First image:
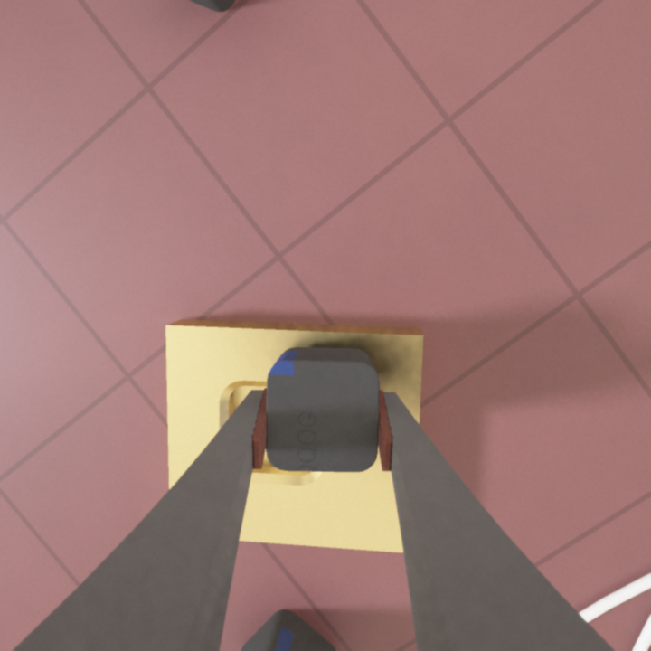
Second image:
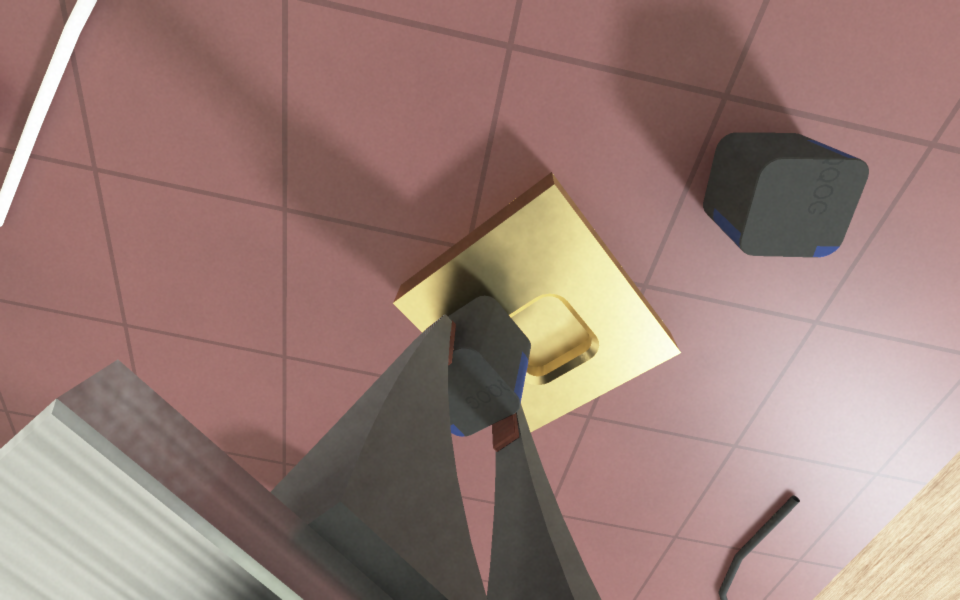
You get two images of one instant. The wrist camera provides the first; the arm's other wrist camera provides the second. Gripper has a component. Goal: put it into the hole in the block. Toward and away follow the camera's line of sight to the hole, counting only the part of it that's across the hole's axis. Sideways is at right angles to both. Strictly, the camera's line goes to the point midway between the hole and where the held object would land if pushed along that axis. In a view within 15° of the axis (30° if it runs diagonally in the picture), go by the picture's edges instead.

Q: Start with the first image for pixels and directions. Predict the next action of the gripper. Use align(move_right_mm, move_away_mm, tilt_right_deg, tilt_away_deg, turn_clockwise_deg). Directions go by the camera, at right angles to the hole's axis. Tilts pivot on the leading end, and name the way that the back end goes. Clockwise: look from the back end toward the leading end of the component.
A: align(-7.3, 17.4, -3, 7, 0)
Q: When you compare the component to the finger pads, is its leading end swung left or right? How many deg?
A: right, 0.7°
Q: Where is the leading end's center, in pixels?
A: (324, 393)
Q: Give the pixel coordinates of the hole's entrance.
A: (271, 433)
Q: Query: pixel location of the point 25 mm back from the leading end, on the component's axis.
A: (322, 415)
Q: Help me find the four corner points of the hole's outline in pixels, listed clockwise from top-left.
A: (226, 386), (317, 391), (316, 479), (226, 474)
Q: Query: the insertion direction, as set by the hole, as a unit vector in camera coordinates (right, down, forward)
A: [0.10, -0.15, 0.98]
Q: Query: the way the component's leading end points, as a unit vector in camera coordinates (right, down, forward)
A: [0.00, -0.07, 1.00]
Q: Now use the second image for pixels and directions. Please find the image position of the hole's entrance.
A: (543, 341)
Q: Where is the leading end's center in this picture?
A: (482, 337)
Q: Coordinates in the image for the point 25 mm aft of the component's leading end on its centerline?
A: (464, 390)
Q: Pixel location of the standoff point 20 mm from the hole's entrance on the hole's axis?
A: (547, 383)
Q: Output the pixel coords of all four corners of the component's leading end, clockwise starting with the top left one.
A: (429, 328), (488, 289), (537, 348), (477, 381)
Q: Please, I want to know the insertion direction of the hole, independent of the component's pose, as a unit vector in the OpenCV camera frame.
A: [0.06, -0.50, 0.87]
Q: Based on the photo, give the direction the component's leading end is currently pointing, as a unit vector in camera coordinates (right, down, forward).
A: [0.19, -0.47, 0.86]
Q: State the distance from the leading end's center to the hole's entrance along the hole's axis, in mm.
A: 3.4 mm
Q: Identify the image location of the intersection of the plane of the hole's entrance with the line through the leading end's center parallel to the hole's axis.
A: (483, 331)
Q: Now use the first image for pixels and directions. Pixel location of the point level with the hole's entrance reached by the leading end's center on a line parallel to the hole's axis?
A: (325, 390)
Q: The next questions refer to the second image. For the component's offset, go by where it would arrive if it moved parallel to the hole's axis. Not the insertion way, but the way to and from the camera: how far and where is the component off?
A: 3.6 mm too close to the camera
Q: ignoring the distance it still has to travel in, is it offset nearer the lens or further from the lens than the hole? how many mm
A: nearer the lens, 3.6 mm
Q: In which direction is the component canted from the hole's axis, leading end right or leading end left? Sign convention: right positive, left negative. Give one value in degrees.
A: 7.4
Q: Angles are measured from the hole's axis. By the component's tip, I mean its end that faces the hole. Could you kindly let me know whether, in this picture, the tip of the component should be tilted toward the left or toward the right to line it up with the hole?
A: The tip should be tilted toward the left.
